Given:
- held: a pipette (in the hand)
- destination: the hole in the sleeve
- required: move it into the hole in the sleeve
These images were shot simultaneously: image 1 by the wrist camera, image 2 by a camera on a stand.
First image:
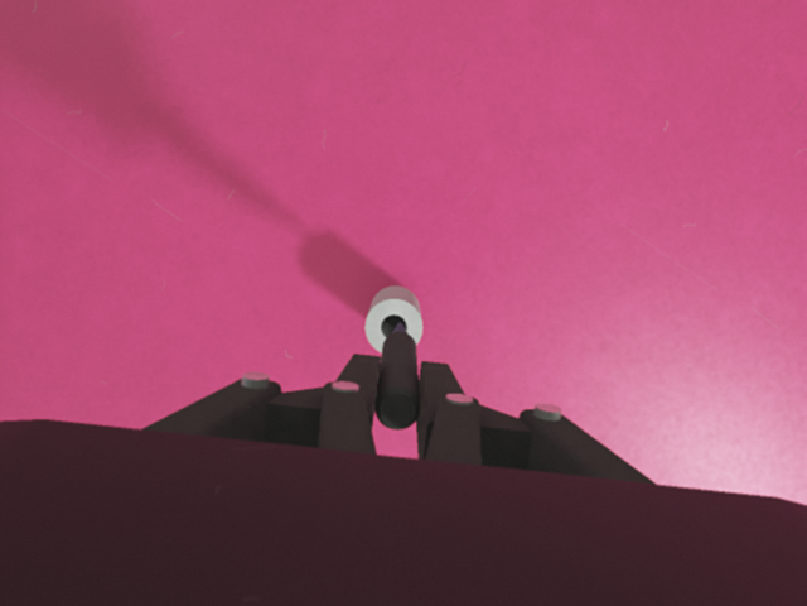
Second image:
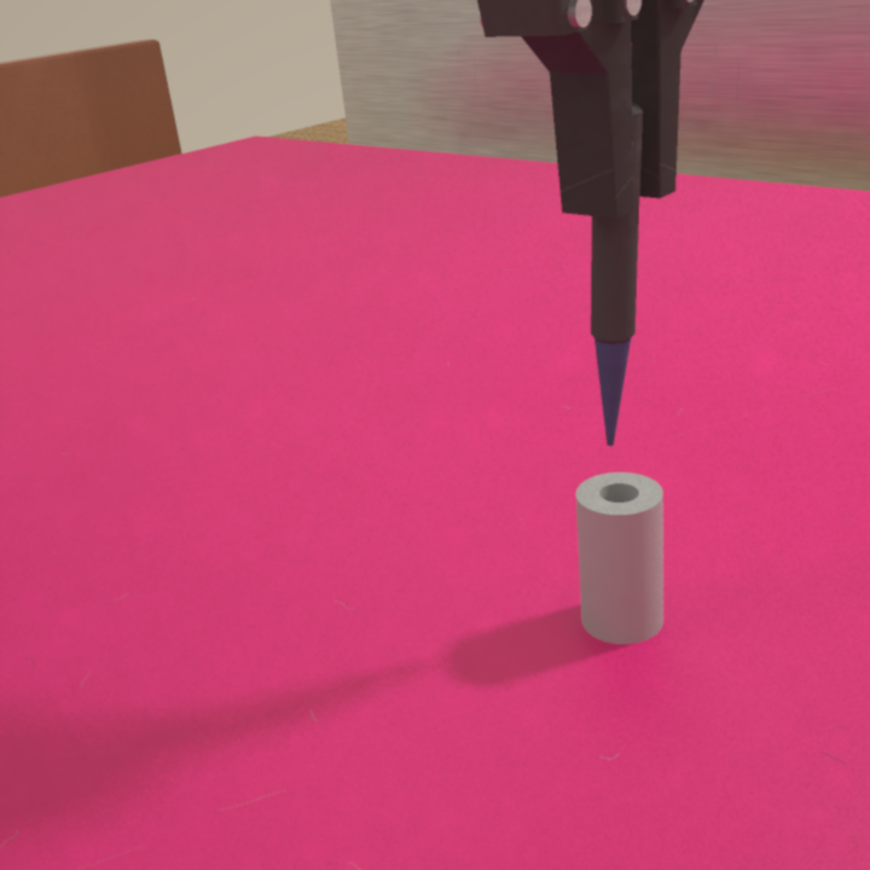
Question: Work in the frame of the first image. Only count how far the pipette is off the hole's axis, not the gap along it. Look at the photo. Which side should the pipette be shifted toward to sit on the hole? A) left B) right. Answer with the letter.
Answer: A
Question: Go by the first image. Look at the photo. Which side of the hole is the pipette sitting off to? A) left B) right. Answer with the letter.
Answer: B
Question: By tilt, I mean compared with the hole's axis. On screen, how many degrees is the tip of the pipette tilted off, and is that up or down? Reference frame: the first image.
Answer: 3°, up
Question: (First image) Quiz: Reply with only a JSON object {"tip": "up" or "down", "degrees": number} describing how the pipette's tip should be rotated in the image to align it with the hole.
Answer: {"tip": "down", "degrees": 3}
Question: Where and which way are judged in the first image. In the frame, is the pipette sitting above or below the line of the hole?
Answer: Above
